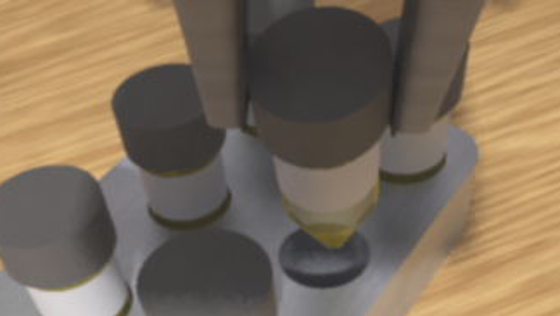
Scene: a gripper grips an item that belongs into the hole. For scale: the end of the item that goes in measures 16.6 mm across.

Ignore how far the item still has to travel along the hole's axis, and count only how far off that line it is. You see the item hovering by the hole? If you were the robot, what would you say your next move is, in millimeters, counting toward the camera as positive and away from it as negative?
+2.3 mm
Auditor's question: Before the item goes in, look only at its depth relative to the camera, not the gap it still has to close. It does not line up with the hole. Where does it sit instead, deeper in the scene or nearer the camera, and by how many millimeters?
Deeper in the scene, 2.3 mm
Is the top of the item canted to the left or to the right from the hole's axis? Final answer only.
left
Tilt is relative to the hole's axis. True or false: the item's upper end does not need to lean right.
false
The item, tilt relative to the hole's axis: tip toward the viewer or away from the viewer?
away
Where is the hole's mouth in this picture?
[324, 254]
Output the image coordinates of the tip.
[334, 239]
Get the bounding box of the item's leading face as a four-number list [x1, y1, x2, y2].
[323, 230, 344, 249]
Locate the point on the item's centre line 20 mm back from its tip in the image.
[327, 172]
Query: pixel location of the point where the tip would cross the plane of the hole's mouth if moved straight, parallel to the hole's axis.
[334, 245]
